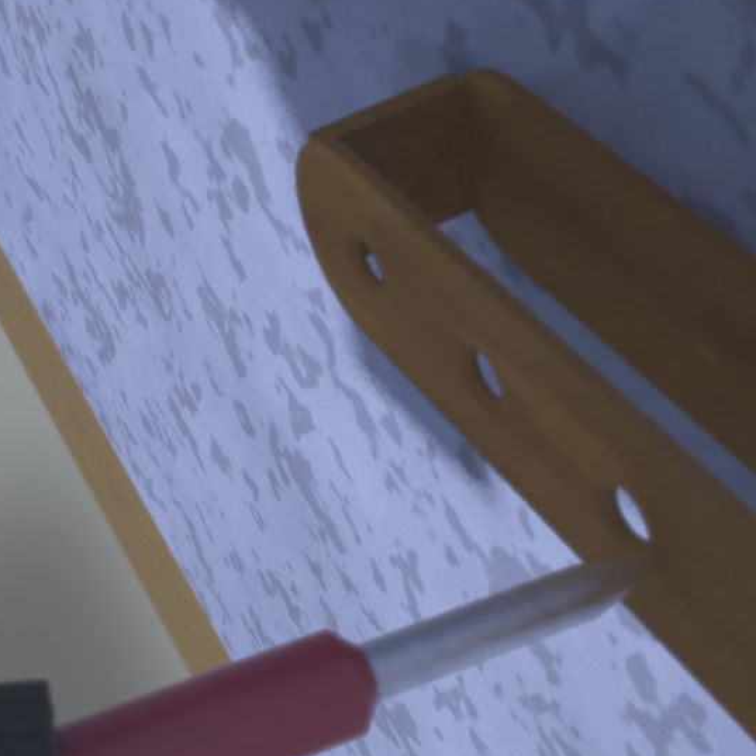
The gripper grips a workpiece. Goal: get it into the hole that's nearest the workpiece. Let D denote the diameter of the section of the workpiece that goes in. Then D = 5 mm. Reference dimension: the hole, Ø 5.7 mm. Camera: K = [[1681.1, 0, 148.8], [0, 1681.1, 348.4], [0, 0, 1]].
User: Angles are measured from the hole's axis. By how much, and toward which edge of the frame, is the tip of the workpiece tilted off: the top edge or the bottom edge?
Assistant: 5.7° toward the bottom edge
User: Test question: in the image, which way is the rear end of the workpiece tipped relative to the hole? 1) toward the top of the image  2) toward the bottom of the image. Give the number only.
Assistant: 1
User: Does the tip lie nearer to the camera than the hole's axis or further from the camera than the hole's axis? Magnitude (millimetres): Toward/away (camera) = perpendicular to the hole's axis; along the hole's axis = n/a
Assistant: 2 mm nearer
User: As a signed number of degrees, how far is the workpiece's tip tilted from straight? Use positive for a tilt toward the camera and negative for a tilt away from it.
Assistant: -6.2°
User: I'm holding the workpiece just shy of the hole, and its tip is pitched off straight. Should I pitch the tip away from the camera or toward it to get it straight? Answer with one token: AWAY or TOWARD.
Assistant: TOWARD
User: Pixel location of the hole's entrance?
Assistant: (621, 518)
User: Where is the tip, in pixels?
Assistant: (657, 564)
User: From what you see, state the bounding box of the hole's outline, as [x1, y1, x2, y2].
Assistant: [603, 490, 641, 547]
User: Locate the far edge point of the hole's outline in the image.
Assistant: (610, 524)
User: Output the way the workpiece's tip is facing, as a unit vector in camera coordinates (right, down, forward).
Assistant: [0.92, -0.28, 0.29]
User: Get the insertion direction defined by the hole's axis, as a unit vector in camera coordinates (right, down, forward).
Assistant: [0.89, -0.40, 0.21]
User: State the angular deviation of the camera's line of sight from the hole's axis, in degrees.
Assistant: 66.2
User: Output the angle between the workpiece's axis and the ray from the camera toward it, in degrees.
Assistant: 59.8
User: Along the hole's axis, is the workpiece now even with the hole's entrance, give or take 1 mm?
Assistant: yes
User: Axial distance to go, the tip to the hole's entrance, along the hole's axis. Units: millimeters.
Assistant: 0 mm
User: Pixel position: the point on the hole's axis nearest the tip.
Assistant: (620, 519)
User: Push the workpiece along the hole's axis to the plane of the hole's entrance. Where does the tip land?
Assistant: (659, 563)
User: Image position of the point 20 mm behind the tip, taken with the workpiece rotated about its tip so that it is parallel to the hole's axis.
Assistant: (465, 662)
